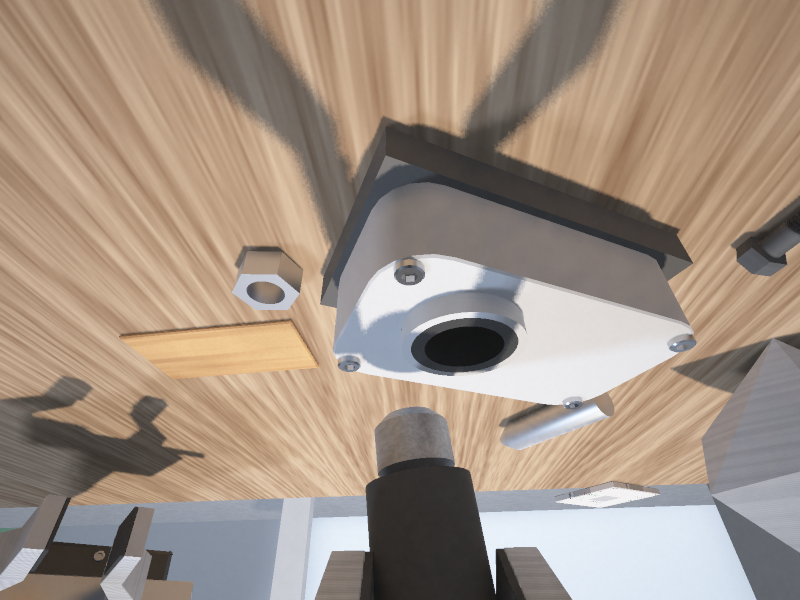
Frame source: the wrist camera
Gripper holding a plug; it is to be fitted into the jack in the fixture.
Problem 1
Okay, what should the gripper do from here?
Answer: Tilt the plug's tail end 5.7° to the left, pivoting on its tip. Shift the plug 13.0 mm to the right and 13.6 mm toward the viewer. Then slide it straight in.
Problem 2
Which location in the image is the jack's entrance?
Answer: (464, 347)
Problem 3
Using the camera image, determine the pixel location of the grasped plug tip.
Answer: (409, 416)
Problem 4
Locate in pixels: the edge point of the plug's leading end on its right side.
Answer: (434, 413)
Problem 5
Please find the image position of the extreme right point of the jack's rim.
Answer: (504, 345)
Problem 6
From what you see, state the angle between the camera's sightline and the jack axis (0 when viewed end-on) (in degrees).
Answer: 60.3°
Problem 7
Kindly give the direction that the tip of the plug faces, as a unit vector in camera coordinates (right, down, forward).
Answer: [-0.12, -0.80, 0.59]
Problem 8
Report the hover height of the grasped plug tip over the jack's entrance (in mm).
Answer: 9.2 mm
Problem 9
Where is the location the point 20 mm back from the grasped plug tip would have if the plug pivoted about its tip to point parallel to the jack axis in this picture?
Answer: (412, 514)
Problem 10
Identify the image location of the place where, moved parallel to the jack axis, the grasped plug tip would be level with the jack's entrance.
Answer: (408, 379)
